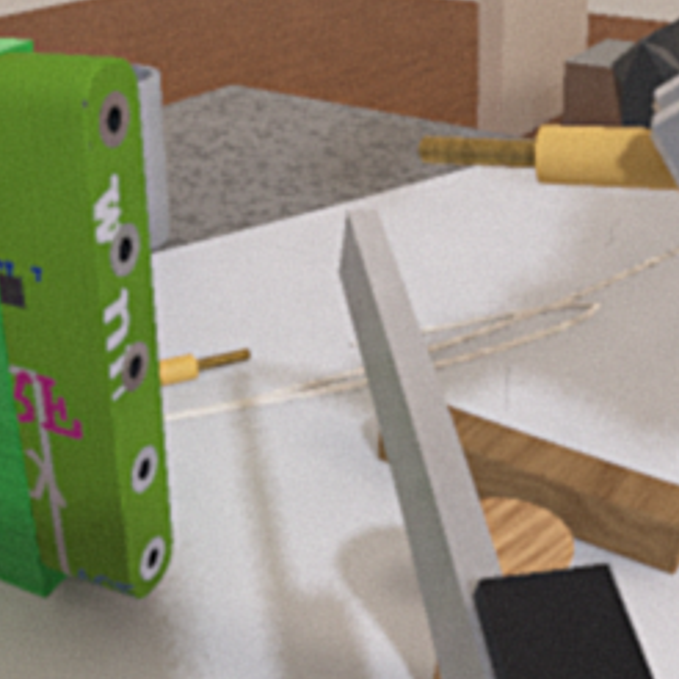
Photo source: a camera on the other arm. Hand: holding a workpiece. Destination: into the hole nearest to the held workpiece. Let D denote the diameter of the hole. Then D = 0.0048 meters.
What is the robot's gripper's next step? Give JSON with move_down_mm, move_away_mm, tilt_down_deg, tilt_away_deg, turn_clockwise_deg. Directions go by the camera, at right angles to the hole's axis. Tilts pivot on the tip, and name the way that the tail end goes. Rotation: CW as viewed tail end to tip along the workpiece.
{"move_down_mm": -0.2, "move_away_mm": 0.2, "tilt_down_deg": 2, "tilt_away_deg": 6, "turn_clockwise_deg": 0}
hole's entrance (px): [114, 119]
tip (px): [421, 149]
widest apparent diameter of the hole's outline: 28 px
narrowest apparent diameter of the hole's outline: 15 px
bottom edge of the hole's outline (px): [112, 133]
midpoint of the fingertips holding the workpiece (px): [671, 151]
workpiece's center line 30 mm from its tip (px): [625, 158]
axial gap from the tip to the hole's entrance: 53 mm
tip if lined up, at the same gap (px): [421, 147]
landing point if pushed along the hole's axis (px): [113, 120]
